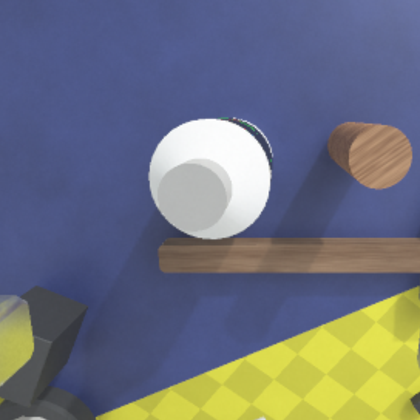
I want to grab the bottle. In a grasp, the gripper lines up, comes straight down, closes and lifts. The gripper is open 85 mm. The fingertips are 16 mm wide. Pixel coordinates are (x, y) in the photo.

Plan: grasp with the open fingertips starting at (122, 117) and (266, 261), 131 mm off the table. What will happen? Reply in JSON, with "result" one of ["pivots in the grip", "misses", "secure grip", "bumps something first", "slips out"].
{"result": "secure grip"}
